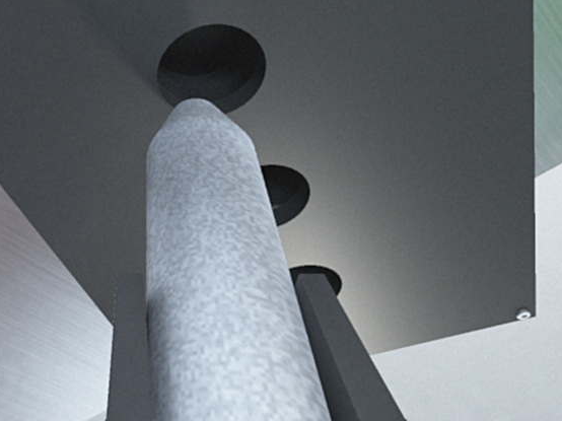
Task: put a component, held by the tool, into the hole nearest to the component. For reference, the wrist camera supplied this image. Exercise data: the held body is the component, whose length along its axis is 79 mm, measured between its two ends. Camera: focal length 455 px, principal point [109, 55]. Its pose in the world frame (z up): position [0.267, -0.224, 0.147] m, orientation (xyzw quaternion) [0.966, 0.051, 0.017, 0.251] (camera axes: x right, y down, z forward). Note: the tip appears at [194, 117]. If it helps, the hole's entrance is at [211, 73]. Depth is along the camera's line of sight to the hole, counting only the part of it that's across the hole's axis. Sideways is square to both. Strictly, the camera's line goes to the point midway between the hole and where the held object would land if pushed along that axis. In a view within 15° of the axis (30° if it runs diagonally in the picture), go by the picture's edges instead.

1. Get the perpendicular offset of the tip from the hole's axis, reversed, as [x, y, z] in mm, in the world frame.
[3.1, 12.6, 0.0]
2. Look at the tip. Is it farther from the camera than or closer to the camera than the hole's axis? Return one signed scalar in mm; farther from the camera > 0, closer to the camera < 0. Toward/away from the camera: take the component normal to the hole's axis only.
+10
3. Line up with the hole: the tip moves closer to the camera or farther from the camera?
closer
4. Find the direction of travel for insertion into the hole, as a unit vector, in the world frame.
[0.00, 0.00, -1.00]
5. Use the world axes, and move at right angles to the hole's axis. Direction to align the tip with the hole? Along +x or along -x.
+x
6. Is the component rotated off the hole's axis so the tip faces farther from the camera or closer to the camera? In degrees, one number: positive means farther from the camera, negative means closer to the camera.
-1
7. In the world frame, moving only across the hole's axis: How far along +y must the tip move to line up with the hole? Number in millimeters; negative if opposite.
+13
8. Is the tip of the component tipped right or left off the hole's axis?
right
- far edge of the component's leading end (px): [200, 134]
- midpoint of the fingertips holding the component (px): [215, 302]
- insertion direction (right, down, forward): [-0.01, -0.49, 0.87]
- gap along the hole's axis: 5 mm
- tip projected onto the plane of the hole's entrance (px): [192, 108]
